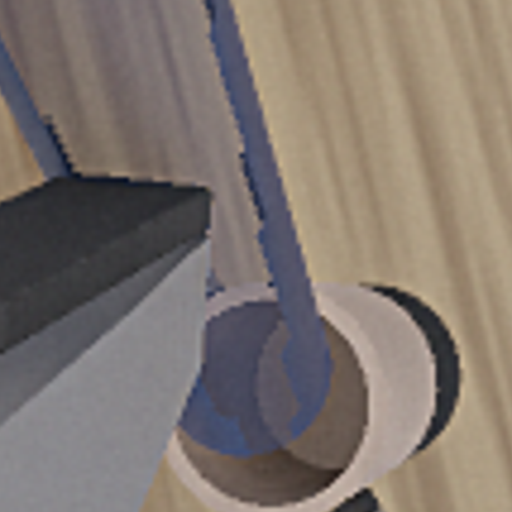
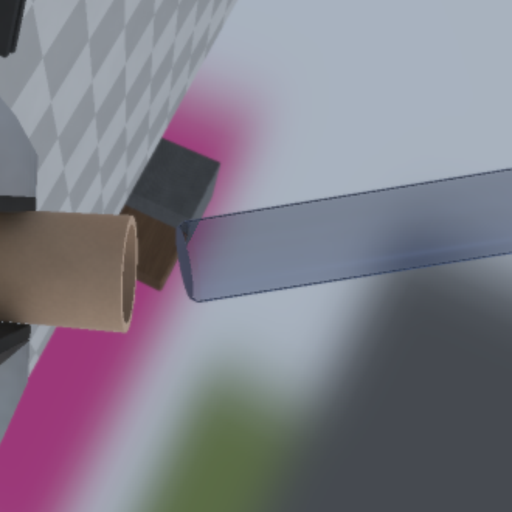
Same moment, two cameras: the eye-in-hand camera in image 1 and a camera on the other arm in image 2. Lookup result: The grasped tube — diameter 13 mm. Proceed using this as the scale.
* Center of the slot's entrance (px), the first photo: (269, 402)
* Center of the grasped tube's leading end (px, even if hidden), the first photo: (246, 372)
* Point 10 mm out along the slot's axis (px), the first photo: (247, 408)
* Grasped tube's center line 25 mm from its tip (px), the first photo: (204, 268)
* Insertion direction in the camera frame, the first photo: [0.19, 0.21, 0.96]
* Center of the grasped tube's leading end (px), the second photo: (184, 262)
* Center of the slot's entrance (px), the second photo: (129, 273)
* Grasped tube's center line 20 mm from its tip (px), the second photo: (312, 242)
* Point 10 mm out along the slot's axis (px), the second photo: (194, 278)
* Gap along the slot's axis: 0.008 m
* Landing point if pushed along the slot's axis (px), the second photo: (131, 259)
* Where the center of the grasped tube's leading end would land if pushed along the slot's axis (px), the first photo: (264, 369)

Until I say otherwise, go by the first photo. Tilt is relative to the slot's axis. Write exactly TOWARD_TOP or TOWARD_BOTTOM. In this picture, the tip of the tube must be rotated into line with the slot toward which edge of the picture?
TOWARD_TOP

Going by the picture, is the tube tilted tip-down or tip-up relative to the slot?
tip-down

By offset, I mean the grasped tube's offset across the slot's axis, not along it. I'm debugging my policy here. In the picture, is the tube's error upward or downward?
Upward

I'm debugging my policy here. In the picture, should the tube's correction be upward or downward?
Downward

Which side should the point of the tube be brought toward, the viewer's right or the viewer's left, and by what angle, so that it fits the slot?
The viewer's right, 3°

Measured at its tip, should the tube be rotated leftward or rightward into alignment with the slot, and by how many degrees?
Rightward, 3°

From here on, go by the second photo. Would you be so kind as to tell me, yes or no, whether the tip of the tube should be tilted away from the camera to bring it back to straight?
Yes
